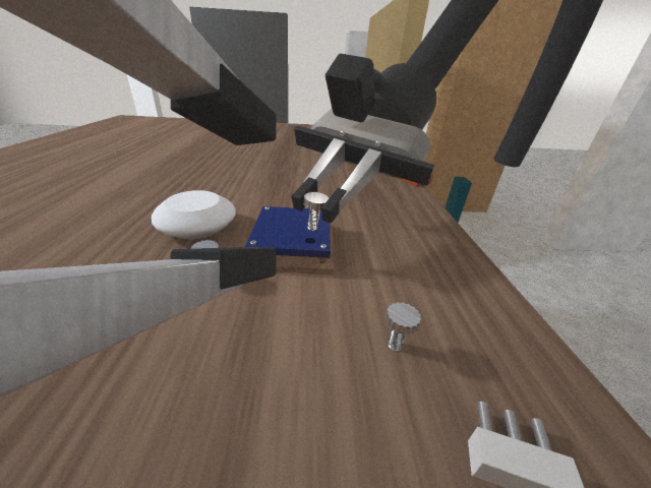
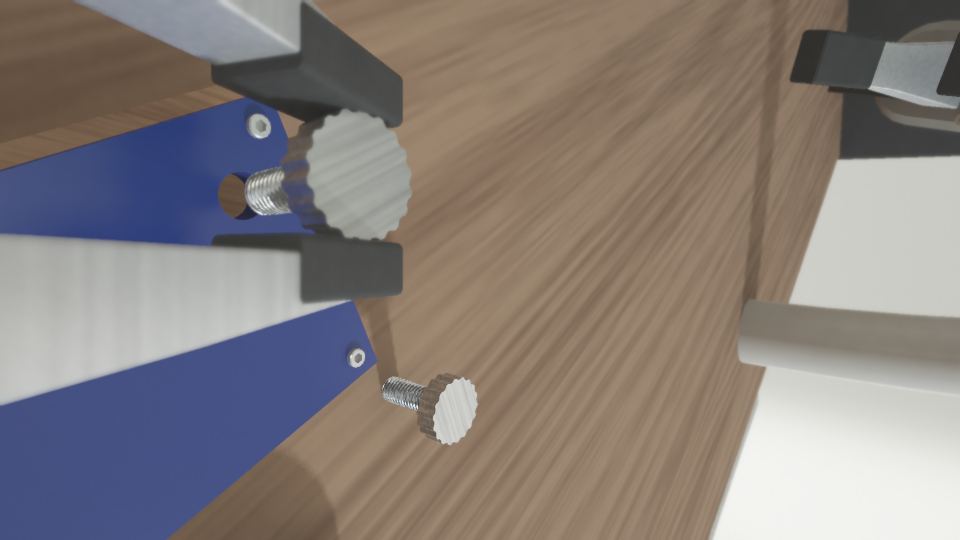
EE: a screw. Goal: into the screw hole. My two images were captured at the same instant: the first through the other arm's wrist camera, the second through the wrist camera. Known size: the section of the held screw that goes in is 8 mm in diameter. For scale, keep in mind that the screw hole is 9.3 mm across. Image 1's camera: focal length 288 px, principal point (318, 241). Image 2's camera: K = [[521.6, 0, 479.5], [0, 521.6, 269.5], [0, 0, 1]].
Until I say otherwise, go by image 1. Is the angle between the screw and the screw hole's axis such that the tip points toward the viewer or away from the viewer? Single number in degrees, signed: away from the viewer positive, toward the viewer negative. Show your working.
If it were straight, the screw would be seen about 61° from end-on
It's seen about 58° from end-on
Its back end leans 61 - 58 = 3° toward the viewer, so its tip points away from the viewer
Final answer: 3

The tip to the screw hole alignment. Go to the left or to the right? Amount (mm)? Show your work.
Tip at (312, 228), screw hole at (310, 240)
Gap along the axis ≈ 11.3 mm
Pushed straight in, it lands at (311, 239)
Its miss has a component of 1.4 px to the right
Scale that way ≈ 1.2 px/mm
Offset = 1.4 / 1.2 = 1.2 mm
Final answer: 1.2 mm left

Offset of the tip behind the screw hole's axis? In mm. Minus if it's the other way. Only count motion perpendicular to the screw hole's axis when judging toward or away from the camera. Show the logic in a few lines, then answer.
Image 1: tip at (312, 228), screw hole at (310, 240)
Image 2: tip at (264, 193), screw hole at (242, 196)
Let g be the gap along the axis, d the offset away from image 1's camera, and s the offset to the right in image 1
s ≈ 1.2 mm
In image 1 it looks 10.3 mm out along the axis: 0.85 g + 0.53 d = 10.3
In image 2 it looks 3.6 mm out along the axis: 0.45 g - 0.81 d - 0.37 s = 3.6
Solving: g = 11.3 mm, d = 1.3 mm
Final answer: 1.3

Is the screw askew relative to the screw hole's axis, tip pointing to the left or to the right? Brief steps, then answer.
Tip at (312, 228)
20 mm back along its center line: (315, 206)
If it were straight, that would be at (313, 205)
The difference has a component of 2.1 px to the right
At about 1.28 px/mm, that's 2.1 / 1.28 = 1.6 mm
Its back end leans asin(1.6 / 20) = 5° that way, so its tip points to the left
Final answer: Left
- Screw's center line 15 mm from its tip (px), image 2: (313, 185)
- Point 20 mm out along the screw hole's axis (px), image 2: (300, 196)
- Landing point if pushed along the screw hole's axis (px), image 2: (233, 193)
